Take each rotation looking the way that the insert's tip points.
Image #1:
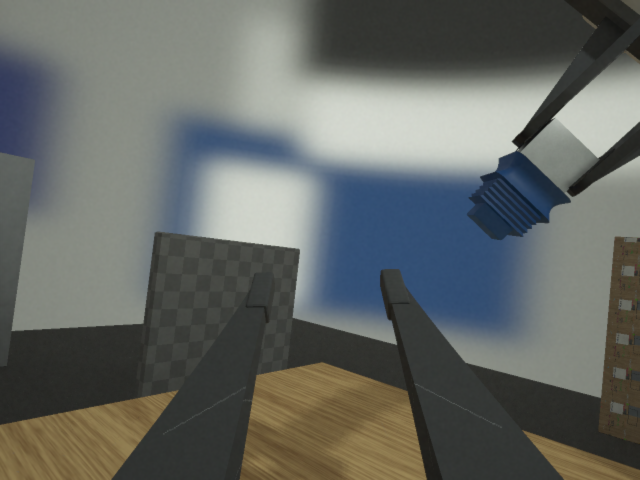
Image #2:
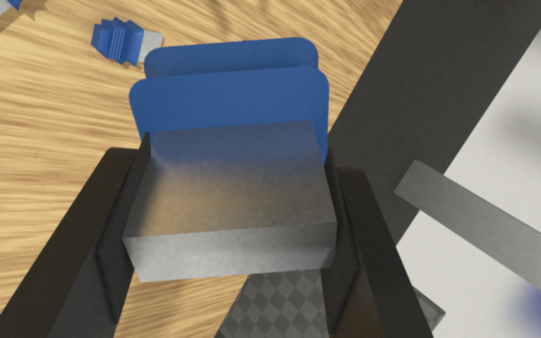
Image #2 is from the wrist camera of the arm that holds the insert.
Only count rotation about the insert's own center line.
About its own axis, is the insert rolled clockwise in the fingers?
no

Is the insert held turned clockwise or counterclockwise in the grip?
counterclockwise
